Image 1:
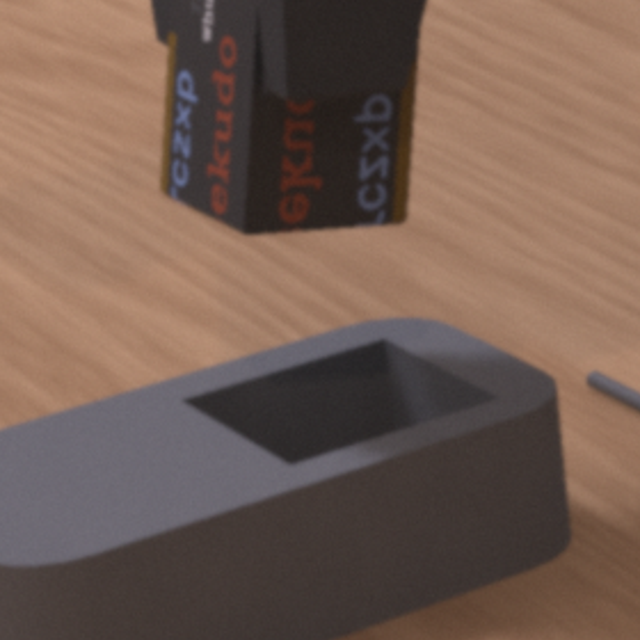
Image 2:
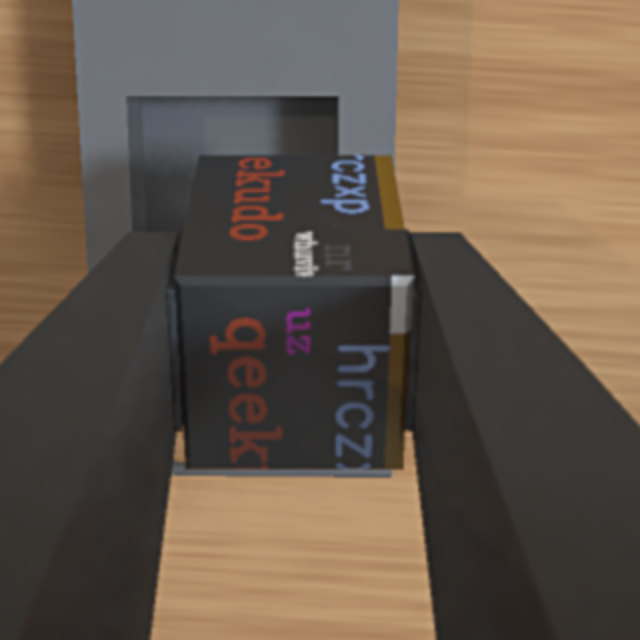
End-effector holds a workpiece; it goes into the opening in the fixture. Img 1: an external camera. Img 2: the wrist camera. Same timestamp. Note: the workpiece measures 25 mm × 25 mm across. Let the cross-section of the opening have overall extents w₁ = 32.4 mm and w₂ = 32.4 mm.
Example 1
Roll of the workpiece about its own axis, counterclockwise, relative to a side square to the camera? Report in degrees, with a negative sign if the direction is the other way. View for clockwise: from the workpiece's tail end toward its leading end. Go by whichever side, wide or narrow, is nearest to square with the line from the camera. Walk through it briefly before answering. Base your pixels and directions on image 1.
Across its leading end, its midline runs from (205, 215) to (358, 205)
Square to the camera, that would run from (196, 205) to (368, 215)
So it's rolled about 29° counterclockwise
So: 29
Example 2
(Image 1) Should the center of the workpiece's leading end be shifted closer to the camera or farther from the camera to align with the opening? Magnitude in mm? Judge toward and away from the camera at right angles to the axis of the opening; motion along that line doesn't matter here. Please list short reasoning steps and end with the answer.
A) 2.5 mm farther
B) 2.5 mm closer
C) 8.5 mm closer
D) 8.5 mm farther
Image 1: leading end at (282, 210), opening at (339, 399)
Image 2: leading end at (295, 239), opening at (234, 200)
Let g be the gap along the axis, d the offset away from image 1's camera, and s the offset to the right in image 1
s ≈ -4.7 mm
In image 1 it looks 27.0 mm out along the axis: 0.93 g + 0.37 d = 27.0
In image 2 it looks 9.3 mm across the axis (right is positive): 0.98 d - 0.21 s = 9.3
Solving: g = 25.7 mm, d = 8.5 mm
So: C
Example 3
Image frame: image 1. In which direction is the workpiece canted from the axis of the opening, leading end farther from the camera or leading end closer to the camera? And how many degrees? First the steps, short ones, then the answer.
Leading end at (282, 210)
10 mm back along its center line: (287, 140)
If it were straight, that would be at (274, 142)
The difference has a component of 1.8 px farther from the camera
At about 2.15 px/mm, that's 1.8 / 2.15 = 0.8 mm
Its tail end leans asin(0.8 / 10) = 5° that way, so its leading end points closer to the camera
So: 5° closer
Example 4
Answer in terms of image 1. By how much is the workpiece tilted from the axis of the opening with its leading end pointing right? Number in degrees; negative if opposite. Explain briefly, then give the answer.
Leading end at (282, 210)
10 mm back along its center line: (287, 140)
If it were straight, that would be at (274, 142)
The difference has a component of 12.7 px right
At about 7.37 px/mm, that's 12.7 / 7.37 = 1.7 mm
Its tail end leans asin(1.7 / 10) = 10° that way, so its leading end points left
So: -10
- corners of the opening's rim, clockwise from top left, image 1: (180, 400), (384, 338), (500, 398), (290, 465)
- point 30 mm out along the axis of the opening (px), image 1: (315, 196)
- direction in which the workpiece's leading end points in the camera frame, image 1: [-0.10, 0.98, 0.19]
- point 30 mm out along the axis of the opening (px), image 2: (222, 251)
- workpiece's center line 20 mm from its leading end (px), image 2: (294, 311)
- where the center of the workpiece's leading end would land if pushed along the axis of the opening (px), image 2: (296, 197)
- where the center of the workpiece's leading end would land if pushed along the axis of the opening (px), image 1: (303, 381)
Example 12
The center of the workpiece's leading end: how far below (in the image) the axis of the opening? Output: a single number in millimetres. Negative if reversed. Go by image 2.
-0.5
